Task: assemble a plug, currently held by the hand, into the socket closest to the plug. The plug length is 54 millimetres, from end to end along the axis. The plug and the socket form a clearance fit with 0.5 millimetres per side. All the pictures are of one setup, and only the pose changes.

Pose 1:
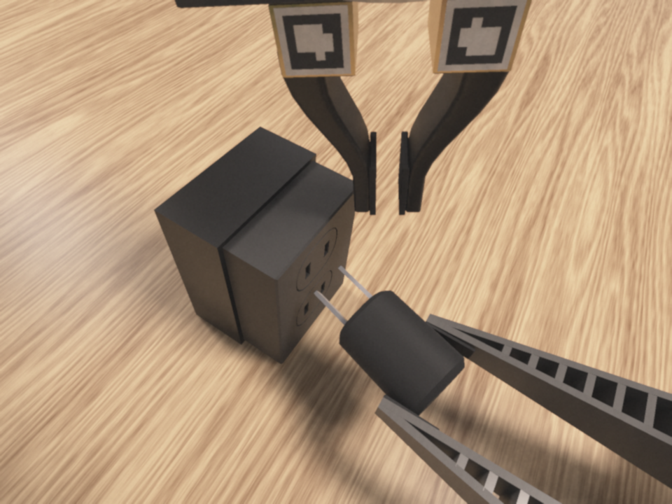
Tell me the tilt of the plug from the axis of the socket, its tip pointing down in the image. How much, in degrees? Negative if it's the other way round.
-14
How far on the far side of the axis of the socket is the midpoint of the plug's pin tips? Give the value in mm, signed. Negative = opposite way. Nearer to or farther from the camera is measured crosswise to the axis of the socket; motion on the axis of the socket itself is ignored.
0
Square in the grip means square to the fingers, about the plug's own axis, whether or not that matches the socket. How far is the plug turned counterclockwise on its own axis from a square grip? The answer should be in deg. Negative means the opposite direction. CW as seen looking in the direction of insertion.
+27
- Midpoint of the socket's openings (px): [317, 259]
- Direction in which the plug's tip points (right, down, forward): [-0.66, -0.63, 0.40]

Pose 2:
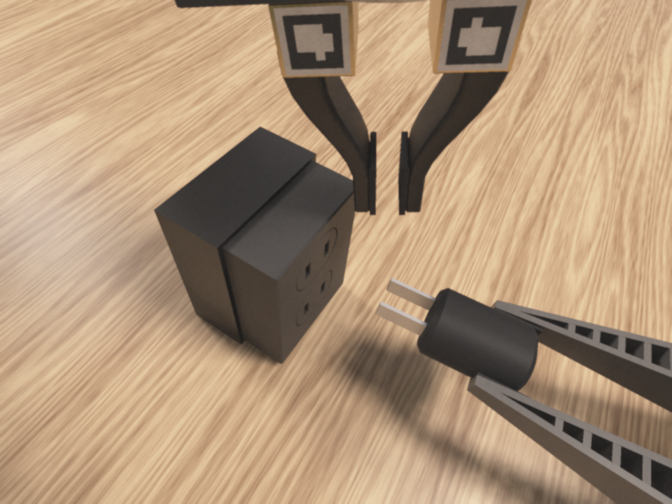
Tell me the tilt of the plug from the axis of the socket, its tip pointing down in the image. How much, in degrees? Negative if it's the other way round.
+4
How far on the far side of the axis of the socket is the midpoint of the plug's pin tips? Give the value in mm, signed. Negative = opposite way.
+5
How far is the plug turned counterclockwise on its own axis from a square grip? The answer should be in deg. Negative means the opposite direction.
-9
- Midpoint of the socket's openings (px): [317, 259]
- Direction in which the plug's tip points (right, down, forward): [-0.90, -0.42, 0.15]

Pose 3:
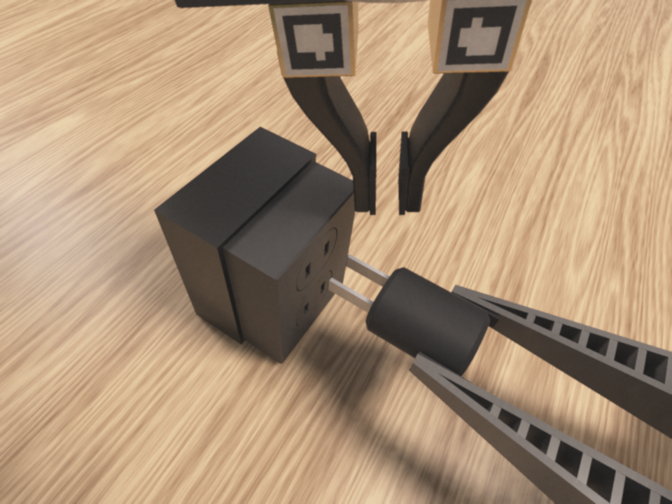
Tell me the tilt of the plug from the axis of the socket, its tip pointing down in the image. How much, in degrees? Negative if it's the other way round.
0
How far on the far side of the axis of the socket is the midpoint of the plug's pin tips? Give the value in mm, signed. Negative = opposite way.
0
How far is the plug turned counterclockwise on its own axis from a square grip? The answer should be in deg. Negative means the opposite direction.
0
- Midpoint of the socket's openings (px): [317, 259]
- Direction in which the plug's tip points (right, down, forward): [-0.84, -0.47, 0.26]
